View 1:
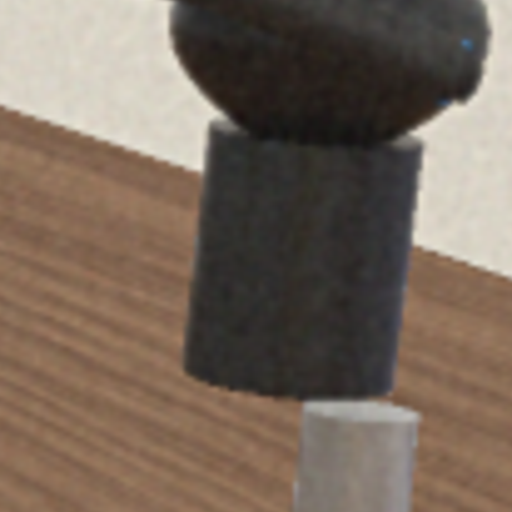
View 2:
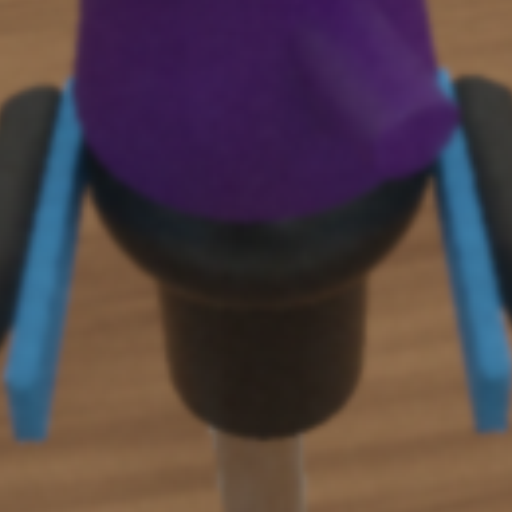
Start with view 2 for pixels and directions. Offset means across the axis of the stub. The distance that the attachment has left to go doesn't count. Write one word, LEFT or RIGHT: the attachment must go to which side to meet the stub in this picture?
LEFT
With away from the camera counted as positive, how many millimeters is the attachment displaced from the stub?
-5.9 mm
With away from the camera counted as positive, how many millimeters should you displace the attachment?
5.9 mm
